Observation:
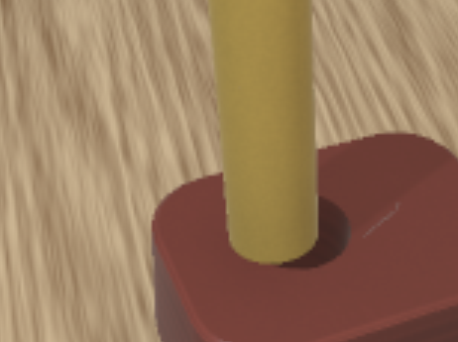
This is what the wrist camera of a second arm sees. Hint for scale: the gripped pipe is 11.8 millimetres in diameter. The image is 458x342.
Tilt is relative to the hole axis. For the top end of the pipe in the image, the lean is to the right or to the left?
left

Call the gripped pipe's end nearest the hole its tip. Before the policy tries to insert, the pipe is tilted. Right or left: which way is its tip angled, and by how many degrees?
Right, 5 degrees

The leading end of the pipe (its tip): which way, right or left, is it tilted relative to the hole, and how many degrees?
Right, 5°

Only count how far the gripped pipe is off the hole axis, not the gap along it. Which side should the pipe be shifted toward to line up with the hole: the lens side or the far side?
the far side

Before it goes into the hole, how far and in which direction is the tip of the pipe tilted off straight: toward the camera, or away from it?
4° toward the camera

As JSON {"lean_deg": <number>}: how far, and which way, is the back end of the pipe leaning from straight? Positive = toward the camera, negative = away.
{"lean_deg": -4}

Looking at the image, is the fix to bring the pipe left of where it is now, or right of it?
The fix is to bring it right.

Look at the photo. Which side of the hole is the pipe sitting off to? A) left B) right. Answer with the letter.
A
